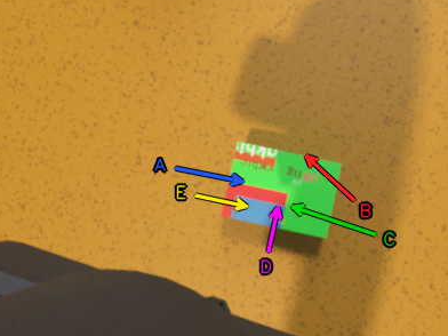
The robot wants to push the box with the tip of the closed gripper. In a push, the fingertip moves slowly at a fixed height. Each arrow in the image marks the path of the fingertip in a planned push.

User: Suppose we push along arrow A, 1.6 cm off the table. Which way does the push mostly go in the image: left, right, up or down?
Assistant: right

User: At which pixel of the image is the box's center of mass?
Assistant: [282, 189]

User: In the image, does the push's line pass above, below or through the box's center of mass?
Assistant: Through it

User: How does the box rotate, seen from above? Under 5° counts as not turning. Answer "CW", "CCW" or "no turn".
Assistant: no turn
